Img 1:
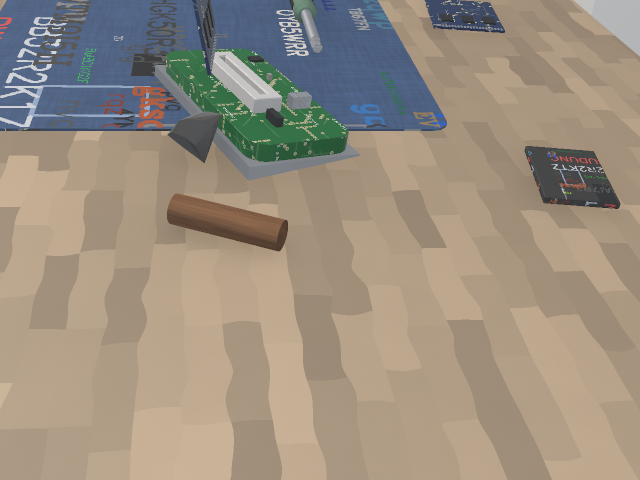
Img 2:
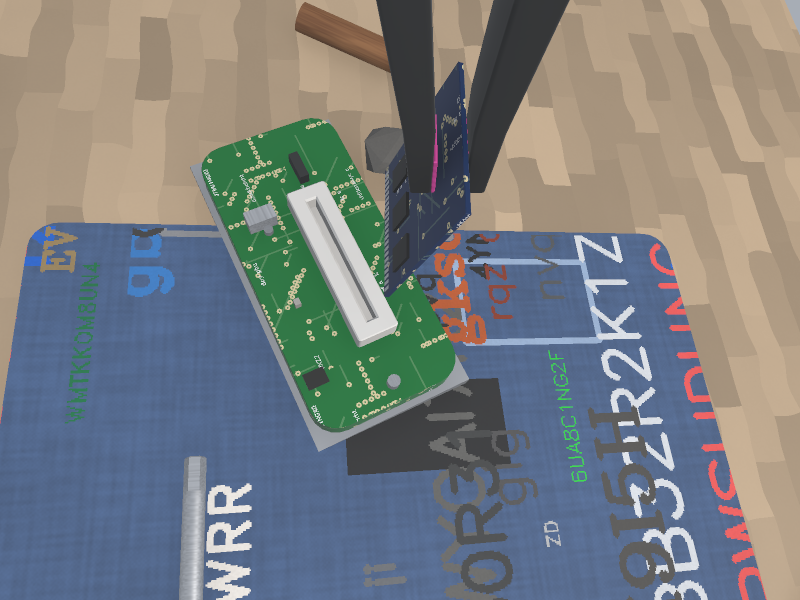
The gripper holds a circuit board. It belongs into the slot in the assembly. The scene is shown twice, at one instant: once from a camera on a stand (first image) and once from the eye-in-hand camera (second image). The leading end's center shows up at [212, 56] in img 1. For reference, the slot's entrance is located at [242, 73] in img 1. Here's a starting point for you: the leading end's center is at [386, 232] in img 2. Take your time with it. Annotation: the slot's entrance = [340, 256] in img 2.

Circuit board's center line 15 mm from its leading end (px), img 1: [206, 25]
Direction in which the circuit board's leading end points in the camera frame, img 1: [0.11, 0.82, 0.56]
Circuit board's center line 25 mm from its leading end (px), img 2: [416, 194]
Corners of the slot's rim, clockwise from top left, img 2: [306, 200], [315, 197], [376, 316], [367, 320]
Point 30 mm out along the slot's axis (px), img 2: [343, 213]
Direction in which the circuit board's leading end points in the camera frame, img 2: [-0.37, 0.35, 0.86]
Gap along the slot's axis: 8.7 mm
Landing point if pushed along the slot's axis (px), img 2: [384, 243]
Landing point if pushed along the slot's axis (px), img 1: [211, 74]
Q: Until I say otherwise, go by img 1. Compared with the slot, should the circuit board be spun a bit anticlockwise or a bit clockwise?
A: anticlockwise
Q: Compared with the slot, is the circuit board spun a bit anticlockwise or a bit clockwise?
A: clockwise
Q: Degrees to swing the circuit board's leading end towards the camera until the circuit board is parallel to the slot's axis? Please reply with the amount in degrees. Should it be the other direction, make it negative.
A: 0
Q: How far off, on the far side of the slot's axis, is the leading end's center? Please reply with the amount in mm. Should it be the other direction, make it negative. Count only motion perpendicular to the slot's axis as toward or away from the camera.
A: -5.5
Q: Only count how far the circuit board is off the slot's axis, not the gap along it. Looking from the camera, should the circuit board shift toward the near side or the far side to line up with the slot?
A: Far side
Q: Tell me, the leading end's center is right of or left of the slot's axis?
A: Left
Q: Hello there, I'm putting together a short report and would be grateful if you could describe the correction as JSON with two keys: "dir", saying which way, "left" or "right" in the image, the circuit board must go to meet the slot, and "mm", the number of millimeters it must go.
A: {"dir": "right", "mm": 14.7}
